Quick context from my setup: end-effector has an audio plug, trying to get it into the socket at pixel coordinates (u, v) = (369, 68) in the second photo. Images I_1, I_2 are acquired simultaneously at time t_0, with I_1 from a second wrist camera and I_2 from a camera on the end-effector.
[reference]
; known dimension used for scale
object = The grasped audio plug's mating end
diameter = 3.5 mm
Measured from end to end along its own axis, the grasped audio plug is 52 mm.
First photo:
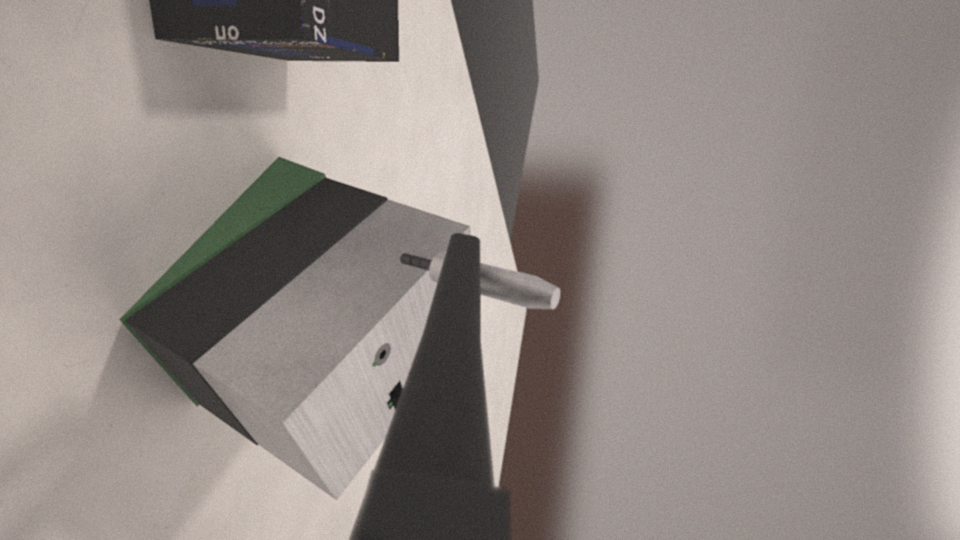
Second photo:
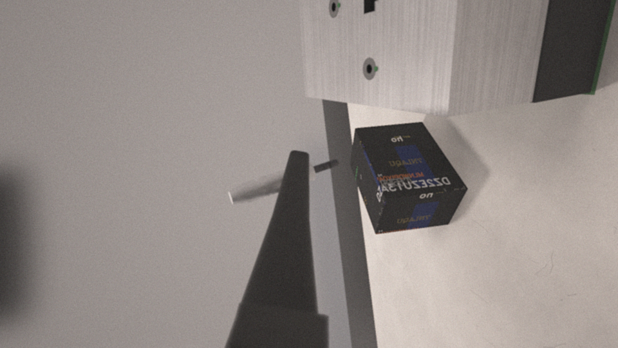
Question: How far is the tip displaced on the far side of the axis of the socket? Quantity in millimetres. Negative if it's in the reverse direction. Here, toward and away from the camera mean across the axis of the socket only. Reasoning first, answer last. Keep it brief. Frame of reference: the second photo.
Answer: The second photo: tip at (337, 162), socket at (369, 68)
The first photo: tip at (402, 257), socket at (382, 354)
Let g be the gap along the axis, d the offset away from the second photo's camera, and s the offset downward in the second photo
s ≈ 38.1 mm
In the second photo it looks 16.1 mm out along the axis: 0.8 g + 0.59 d - 0.1 s = 16.1
In the first photo it looks -29.0 mm across the axis (down is positive): -0.97 d - 0.23 s = -29.0
Solving: g = 9.5 mm, d = 20.9 mm
Final answer: 20.9
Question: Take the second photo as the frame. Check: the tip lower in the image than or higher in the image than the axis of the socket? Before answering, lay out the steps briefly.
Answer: Tip at (337, 162), socket at (369, 68)
Gap along the axis ≈ 9.6 mm
Pushed straight in, it lands at (353, 158)
Its miss has a component of 85.5 px down in the image
Scale that way ≈ 2.24 px/mm
Offset = 85.5 / 2.24 = 38.2 mm
Final answer: lower
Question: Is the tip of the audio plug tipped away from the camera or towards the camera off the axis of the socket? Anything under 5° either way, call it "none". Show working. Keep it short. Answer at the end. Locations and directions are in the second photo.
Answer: If it were straight, the audio plug would be seen about 61° from end-on
It's seen about 64° from end-on
Its rear end leans 64 - 61 = 3° away from the camera, so its tip points towards the camera
Final answer: none
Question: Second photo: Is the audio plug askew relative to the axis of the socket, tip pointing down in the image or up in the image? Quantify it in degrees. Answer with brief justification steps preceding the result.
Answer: Tip at (337, 162)
50 mm back along its center line: (235, 196)
If it were straight, that would be at (233, 185)
The difference has a component of 12.1 px down in the image
At about 2.36 px/mm, that's 12.1 / 2.36 = 5.1 mm
Its rear end leans asin(5.1 / 50) = 6° that way, so its tip points up in the image
Final answer: 6° up
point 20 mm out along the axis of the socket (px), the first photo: (426, 376)
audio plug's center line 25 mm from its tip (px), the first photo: (469, 275)
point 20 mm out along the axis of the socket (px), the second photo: (327, 72)
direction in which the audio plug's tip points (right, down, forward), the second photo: [0.89, -0.30, 0.35]
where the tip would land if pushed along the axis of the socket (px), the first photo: (379, 248)
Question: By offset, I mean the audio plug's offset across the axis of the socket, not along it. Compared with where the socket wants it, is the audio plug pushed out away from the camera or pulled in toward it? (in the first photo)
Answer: Pulled in
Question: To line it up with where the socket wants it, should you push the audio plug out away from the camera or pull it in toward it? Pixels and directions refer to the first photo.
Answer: Push out
